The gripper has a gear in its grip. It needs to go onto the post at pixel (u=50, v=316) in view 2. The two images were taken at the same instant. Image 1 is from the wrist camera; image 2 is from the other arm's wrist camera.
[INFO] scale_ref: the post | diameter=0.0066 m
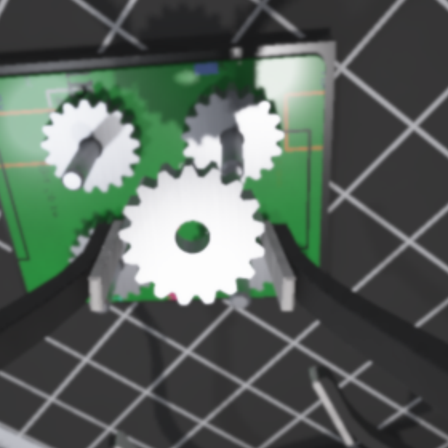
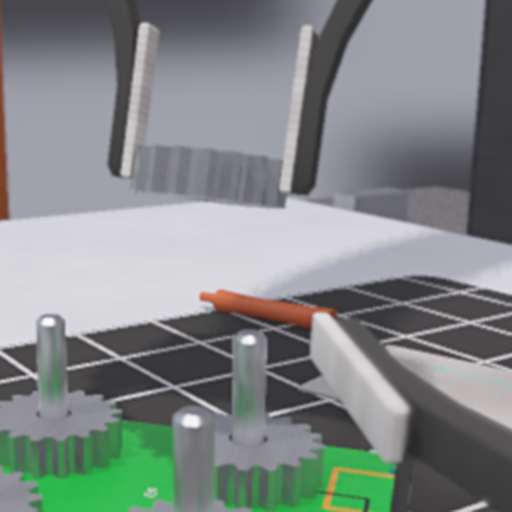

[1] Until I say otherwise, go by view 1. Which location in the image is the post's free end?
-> (72, 181)
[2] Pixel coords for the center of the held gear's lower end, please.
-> (192, 224)
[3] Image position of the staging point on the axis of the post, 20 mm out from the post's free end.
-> (51, 218)
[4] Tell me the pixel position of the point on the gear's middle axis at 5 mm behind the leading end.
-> (192, 231)
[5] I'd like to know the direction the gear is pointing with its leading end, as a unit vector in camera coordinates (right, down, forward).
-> [0.00, -0.29, 0.96]
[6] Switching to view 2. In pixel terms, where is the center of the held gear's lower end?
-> (206, 200)
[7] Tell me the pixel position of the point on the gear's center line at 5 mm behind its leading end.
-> (210, 174)
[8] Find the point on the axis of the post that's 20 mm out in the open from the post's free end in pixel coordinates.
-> (47, 225)
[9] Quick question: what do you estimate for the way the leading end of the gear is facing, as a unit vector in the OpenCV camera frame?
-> [-0.12, 0.99, 0.08]
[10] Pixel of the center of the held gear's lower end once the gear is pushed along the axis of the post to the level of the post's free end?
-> (205, 328)
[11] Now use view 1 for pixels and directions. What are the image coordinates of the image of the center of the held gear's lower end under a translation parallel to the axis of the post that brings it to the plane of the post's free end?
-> (198, 173)
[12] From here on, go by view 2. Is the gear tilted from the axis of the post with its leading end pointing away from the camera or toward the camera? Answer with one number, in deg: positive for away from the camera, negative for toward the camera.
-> -10
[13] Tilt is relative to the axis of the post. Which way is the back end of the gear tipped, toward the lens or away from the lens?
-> Away from the lens
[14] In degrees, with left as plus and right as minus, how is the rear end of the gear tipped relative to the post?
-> -8°
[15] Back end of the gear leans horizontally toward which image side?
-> Right
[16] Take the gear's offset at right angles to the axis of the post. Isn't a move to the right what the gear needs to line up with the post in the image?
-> No
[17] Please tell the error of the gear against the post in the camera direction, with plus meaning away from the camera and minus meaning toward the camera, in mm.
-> -10.9 mm
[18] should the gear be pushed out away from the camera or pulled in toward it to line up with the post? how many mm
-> pushed out away from the camera, 10.9 mm
